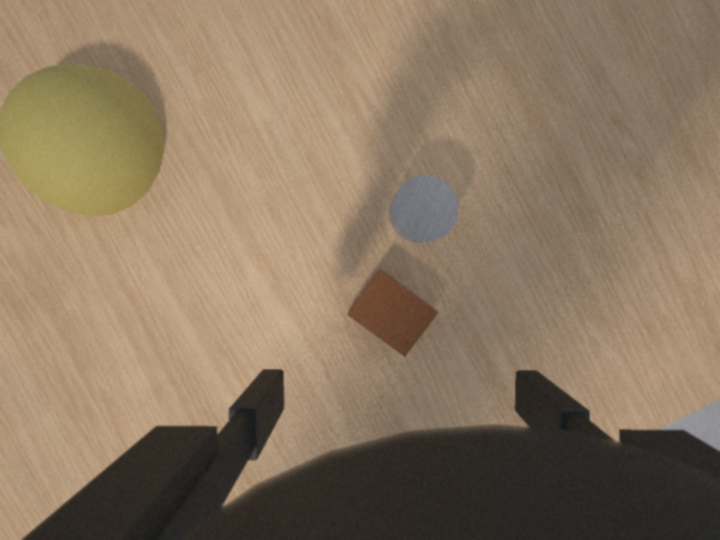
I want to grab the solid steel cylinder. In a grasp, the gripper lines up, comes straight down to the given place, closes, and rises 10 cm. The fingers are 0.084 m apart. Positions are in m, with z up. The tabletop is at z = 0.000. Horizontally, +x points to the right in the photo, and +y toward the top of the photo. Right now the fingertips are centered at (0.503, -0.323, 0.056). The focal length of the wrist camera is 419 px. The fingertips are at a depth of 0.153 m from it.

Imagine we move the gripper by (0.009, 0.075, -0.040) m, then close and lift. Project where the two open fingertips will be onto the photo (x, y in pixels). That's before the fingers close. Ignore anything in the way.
(321, 197) and (508, 196)

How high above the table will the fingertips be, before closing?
0.015 m

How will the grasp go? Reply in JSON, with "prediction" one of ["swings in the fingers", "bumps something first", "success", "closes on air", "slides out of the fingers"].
{"prediction": "success"}

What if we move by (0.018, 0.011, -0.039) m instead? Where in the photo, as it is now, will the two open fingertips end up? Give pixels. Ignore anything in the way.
(341, 337) and (526, 337)

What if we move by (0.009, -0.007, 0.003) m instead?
(306, 410) and (541, 412)

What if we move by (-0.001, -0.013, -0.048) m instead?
(303, 381) and (477, 382)

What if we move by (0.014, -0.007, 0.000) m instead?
(323, 409) and (554, 410)
